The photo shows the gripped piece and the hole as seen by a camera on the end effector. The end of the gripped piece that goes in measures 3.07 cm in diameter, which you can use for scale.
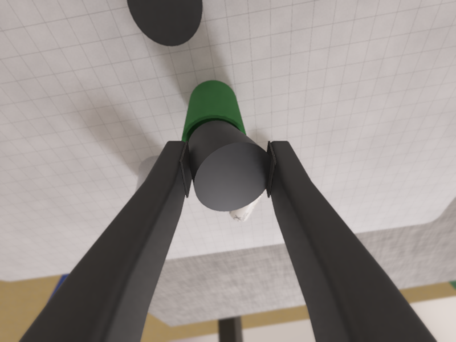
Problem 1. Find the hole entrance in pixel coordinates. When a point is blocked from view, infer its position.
(214, 145)

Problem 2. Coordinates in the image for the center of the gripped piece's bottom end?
(214, 147)

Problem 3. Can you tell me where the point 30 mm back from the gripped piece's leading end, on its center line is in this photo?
(235, 180)

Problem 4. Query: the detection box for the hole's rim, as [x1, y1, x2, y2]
[184, 117, 244, 168]

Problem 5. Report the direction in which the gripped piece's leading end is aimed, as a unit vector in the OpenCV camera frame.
[-0.31, -0.52, 0.79]

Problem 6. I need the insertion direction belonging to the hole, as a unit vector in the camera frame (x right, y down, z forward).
[-0.07, -0.63, 0.77]

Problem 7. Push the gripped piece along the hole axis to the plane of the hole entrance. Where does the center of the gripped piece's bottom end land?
(214, 143)

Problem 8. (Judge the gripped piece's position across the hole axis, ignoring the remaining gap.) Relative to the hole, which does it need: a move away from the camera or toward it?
away

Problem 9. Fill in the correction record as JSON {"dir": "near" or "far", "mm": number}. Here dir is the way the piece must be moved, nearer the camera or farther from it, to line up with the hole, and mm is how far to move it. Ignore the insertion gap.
{"dir": "far", "mm": 1.6}

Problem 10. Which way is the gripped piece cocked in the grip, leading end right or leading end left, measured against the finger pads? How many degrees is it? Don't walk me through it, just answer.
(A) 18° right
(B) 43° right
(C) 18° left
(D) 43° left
C

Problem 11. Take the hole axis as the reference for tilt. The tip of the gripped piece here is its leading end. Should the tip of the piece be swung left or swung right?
It should be swung right.

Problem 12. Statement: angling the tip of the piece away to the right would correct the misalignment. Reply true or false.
true

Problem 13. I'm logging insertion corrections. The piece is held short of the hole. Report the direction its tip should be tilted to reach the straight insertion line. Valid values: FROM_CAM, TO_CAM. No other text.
TO_CAM

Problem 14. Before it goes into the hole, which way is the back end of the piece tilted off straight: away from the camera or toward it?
The back end is tilted 6° toward the camera.
